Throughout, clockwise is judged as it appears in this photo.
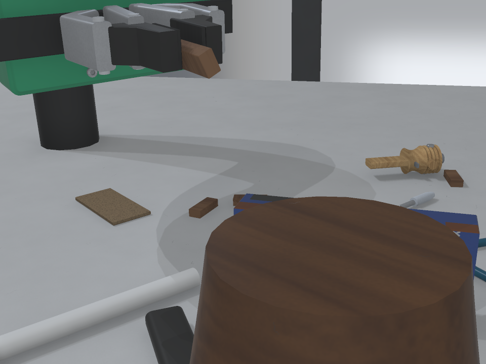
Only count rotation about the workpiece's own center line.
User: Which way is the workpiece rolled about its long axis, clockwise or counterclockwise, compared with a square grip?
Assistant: Counterclockwise
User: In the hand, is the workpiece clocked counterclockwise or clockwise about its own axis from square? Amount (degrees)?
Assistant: Counterclockwise, 24.3°
